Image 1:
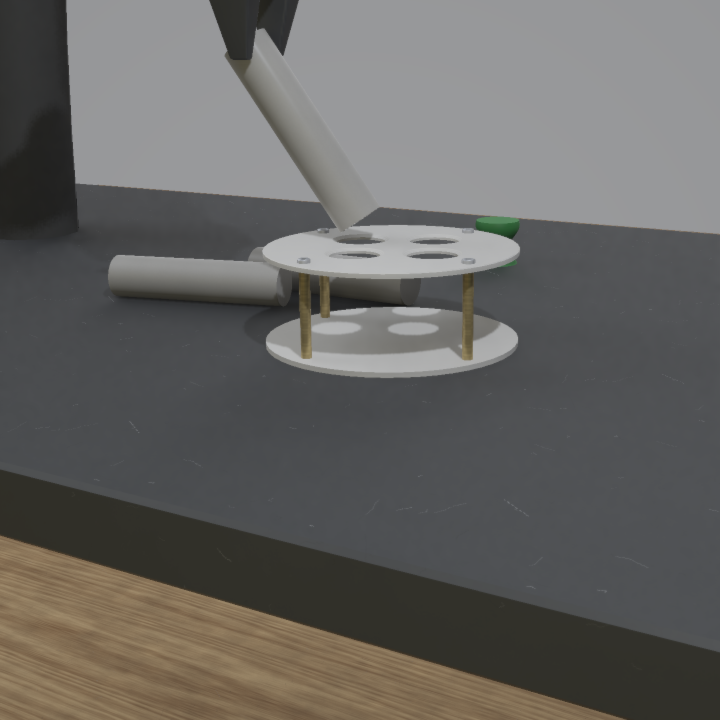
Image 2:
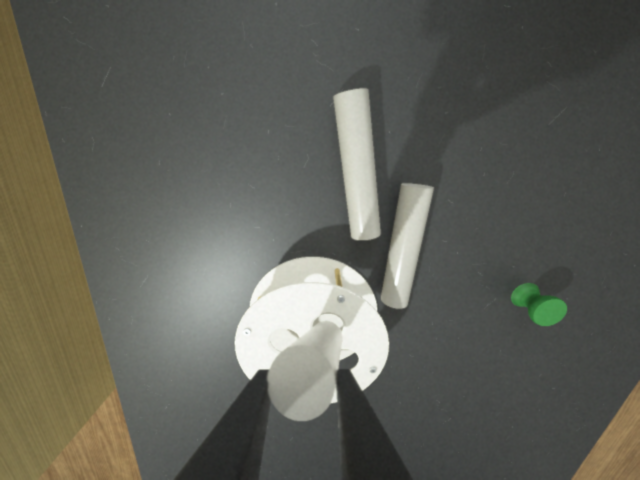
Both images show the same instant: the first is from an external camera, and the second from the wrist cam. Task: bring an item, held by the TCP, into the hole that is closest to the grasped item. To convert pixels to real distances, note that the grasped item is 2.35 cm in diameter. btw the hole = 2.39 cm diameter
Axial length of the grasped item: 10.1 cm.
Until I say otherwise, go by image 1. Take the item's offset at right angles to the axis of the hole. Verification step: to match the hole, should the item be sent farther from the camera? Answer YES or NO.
YES
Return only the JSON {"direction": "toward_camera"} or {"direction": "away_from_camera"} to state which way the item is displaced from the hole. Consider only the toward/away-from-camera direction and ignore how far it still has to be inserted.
{"direction": "toward_camera"}
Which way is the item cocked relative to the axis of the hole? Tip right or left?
Right
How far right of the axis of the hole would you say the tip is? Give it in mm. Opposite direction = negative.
-0.2
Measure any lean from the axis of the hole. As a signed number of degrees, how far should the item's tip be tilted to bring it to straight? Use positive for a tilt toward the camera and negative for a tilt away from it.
-10°
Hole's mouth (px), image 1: (360, 239)
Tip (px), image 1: (360, 219)
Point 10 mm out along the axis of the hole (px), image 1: (360, 218)
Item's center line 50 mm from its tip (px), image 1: (303, 133)
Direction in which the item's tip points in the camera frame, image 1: [0.55, 0.83, 0.08]
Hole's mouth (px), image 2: (328, 327)
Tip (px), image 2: (326, 337)
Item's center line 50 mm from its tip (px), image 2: (318, 351)
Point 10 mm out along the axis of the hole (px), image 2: (328, 337)
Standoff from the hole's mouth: 9.8 mm
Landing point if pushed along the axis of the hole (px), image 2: (326, 328)
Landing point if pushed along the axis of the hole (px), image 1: (360, 239)
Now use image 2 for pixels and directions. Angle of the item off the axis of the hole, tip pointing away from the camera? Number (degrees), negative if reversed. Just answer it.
34
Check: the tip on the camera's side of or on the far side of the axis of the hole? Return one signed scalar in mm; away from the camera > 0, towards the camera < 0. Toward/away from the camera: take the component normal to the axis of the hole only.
0.5
